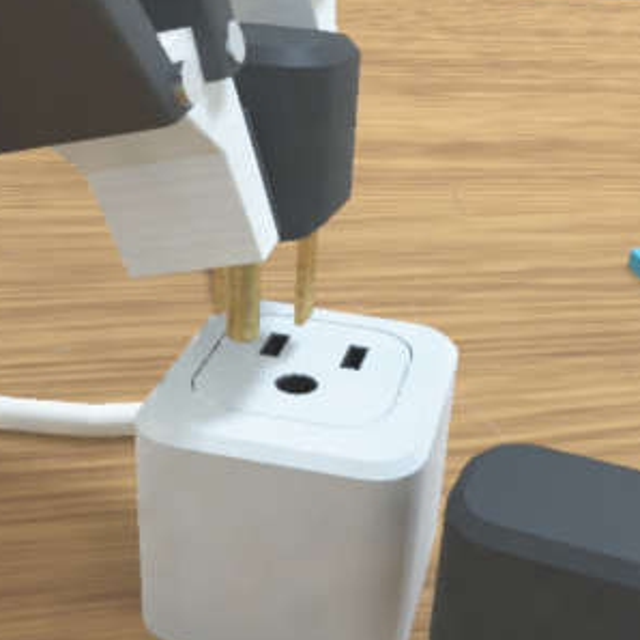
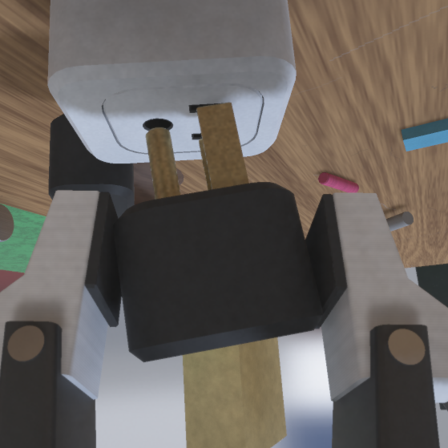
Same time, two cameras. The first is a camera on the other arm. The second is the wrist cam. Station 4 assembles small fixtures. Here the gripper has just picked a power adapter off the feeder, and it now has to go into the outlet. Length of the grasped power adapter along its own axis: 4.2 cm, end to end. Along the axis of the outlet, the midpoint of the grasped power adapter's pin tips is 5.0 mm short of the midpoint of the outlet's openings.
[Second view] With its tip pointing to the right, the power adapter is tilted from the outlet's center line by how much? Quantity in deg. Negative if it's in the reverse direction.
-6.8
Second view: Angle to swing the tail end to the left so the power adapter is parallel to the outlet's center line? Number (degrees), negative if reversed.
6.8
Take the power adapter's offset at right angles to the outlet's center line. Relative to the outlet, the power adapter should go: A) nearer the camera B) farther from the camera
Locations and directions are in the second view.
B
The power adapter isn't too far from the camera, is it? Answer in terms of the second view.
No, it isn't.
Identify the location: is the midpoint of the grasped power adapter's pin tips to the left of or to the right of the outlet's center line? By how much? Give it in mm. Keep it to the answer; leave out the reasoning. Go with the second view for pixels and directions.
0 mm
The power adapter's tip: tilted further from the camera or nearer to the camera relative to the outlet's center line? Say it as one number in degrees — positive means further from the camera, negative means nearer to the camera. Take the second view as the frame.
1.3
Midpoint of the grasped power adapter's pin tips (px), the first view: (254, 325)
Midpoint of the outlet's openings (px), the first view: (306, 365)
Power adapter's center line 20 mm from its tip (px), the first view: (258, 192)
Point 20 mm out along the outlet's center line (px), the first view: (312, 241)
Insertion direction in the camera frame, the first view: [-0.08, 0.86, 0.51]
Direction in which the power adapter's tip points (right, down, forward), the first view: [-0.08, 0.91, 0.40]
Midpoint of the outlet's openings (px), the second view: (185, 124)
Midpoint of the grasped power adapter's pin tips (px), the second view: (187, 127)
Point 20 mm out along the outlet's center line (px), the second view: (190, 213)
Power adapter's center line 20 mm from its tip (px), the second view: (205, 225)
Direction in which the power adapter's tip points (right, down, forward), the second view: [-0.18, -0.95, 0.26]
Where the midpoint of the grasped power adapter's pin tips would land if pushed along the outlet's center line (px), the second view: (186, 103)
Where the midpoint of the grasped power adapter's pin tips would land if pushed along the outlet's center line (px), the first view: (253, 355)
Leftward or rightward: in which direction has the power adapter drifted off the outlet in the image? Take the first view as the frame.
Leftward
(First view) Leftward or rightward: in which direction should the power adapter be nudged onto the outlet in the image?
Rightward
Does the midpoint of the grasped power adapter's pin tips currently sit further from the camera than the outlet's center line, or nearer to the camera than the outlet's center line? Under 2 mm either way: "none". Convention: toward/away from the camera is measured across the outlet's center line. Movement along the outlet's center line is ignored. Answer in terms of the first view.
Further
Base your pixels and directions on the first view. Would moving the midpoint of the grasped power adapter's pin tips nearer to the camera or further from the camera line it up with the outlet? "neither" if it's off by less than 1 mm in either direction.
Nearer
